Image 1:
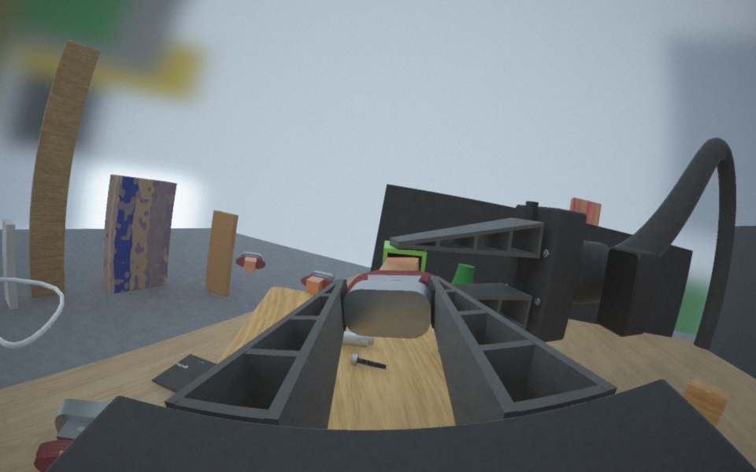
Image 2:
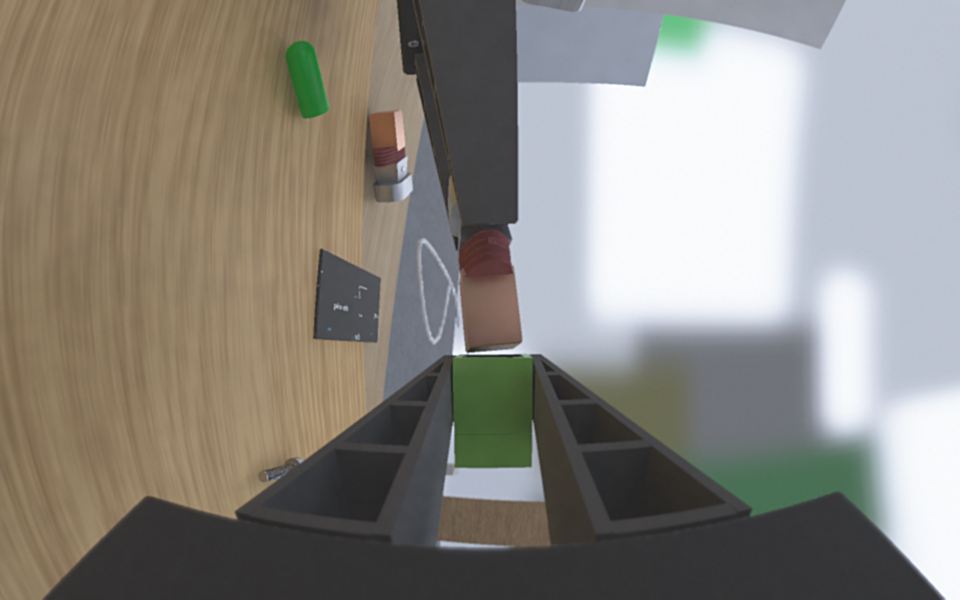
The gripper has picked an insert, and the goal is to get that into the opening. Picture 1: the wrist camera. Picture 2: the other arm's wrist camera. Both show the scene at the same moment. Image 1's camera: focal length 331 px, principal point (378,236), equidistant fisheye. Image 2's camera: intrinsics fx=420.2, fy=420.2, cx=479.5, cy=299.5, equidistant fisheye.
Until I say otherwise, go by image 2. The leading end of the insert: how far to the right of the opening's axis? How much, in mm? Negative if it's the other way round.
0.0
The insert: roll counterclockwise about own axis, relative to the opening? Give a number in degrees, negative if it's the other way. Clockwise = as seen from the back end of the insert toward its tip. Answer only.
7.4
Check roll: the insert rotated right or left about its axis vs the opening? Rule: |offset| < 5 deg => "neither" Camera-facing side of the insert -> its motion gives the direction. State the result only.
right
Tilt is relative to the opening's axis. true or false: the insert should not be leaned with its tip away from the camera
false
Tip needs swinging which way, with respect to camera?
Away from the camera.
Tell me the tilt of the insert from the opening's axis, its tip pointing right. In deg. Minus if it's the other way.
5.3
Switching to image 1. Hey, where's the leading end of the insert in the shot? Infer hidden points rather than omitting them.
(403,272)
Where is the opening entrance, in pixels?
(403,271)
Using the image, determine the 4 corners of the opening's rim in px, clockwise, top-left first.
(388,254), (420,257), (416,288), (385,285)
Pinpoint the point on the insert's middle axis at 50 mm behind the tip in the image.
(389,306)
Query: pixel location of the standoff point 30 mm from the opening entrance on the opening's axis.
(405,284)
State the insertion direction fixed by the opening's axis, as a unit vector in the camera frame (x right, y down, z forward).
[0.04, -0.11, 0.99]
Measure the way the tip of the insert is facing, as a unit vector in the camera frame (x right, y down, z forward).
[0.19, -0.18, 0.97]
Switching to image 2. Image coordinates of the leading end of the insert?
(492,348)
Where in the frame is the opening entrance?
(492,355)
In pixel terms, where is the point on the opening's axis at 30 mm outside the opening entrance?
(491,267)
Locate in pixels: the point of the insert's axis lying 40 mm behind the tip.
(481,237)
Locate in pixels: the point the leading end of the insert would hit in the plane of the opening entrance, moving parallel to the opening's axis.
(492,355)
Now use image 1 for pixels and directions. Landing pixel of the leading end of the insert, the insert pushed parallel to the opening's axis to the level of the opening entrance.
(403,271)
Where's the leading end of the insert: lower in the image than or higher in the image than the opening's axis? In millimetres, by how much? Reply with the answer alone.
0.0 mm
